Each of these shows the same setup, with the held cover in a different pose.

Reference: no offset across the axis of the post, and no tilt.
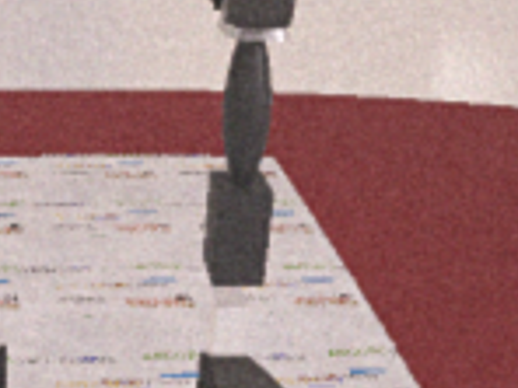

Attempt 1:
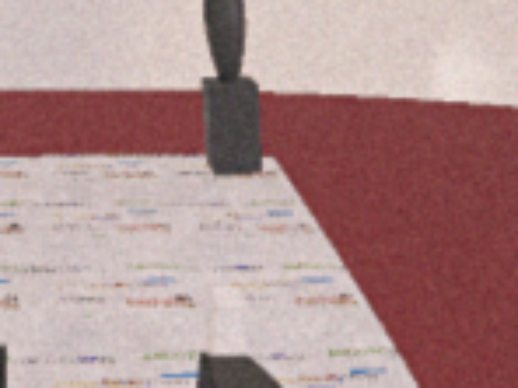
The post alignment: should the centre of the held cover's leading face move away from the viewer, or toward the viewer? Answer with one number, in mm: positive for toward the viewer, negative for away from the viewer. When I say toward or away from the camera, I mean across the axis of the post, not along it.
30
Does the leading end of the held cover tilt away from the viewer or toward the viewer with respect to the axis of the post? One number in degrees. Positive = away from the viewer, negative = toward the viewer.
-4
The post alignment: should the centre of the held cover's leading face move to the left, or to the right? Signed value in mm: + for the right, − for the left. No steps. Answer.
2
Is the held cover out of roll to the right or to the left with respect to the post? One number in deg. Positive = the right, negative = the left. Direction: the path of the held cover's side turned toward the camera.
-1
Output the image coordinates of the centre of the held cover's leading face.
(233, 167)

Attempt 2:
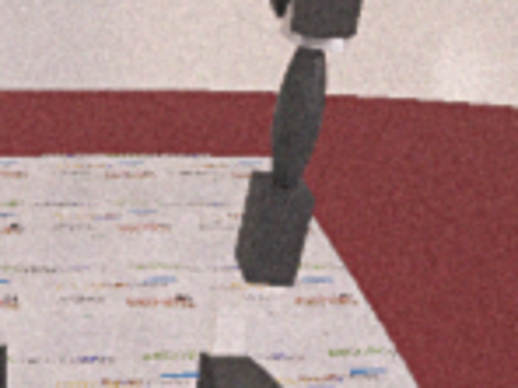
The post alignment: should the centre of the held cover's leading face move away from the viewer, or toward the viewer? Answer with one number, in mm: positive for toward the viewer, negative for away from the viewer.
5
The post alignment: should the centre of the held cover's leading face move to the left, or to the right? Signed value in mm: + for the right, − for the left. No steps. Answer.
-8
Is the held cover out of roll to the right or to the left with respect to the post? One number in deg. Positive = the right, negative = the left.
0
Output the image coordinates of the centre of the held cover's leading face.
(263, 271)

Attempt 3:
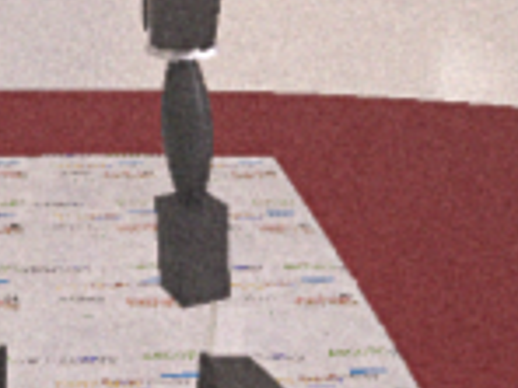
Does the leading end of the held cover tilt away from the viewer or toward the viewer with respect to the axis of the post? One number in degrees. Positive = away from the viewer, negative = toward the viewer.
-3
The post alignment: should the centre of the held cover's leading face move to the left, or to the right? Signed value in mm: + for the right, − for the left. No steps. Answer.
9
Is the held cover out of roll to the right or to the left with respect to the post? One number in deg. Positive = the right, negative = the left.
16
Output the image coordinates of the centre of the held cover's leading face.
(194, 291)
